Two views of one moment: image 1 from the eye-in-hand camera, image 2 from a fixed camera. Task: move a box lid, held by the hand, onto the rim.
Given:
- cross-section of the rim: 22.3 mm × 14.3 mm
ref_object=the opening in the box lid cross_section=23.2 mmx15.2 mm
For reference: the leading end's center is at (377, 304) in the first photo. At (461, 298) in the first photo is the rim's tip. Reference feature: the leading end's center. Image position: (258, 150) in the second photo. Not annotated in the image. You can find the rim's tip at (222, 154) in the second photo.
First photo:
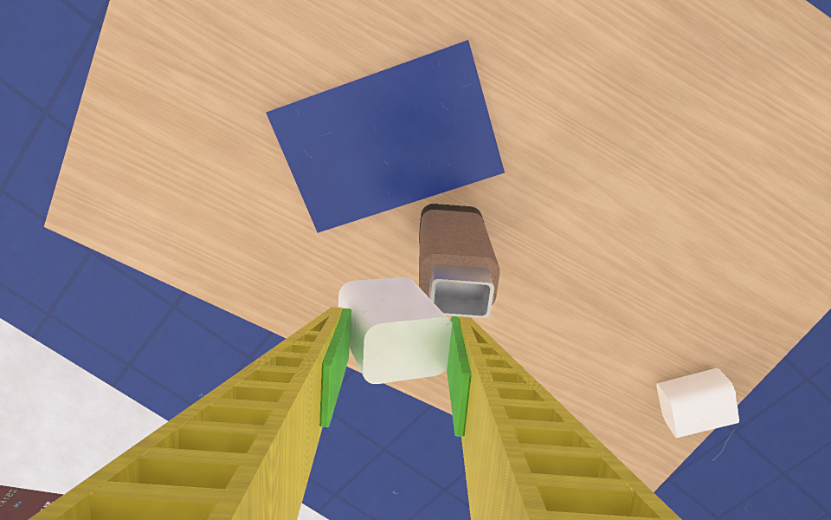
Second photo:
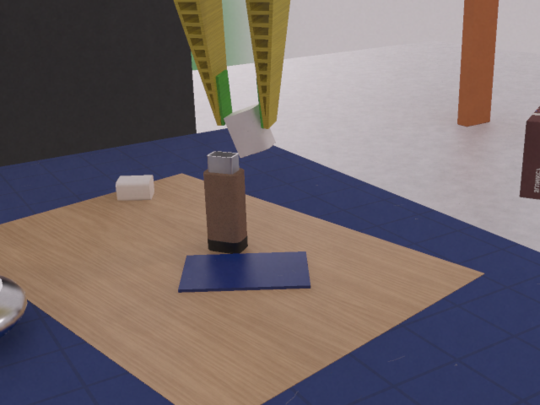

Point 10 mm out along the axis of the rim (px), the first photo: (463, 312)
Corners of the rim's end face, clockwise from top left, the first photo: (432, 278), (495, 283), (489, 318), (429, 314)
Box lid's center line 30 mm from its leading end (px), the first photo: (405, 345)
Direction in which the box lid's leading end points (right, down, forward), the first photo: [-0.35, -0.33, 0.88]
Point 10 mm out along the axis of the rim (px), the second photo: (222, 142)
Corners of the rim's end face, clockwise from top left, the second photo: (206, 155), (214, 151), (239, 153), (231, 157)
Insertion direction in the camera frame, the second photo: [0.03, 0.94, 0.34]
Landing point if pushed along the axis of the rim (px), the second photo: (258, 156)
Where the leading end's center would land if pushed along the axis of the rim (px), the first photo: (378, 298)

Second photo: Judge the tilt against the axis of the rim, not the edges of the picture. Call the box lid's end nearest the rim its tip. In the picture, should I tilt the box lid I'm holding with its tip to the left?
Yes

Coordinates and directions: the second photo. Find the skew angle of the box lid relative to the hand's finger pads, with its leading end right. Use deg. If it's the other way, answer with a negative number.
21

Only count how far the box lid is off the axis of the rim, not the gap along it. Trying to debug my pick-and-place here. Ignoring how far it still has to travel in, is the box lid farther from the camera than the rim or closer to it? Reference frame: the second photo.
Closer

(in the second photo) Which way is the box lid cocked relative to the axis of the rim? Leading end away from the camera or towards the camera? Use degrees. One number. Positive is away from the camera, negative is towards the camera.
-6

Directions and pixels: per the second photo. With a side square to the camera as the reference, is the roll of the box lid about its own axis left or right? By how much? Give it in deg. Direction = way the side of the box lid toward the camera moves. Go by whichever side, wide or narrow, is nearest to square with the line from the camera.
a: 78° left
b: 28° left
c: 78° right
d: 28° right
b

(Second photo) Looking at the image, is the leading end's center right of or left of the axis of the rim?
Right

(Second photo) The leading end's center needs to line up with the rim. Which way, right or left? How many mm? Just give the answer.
Left, 27.9 mm

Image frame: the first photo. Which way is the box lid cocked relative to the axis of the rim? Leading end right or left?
Left

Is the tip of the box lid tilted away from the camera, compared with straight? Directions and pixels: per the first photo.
Yes

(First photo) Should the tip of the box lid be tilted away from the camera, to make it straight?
No
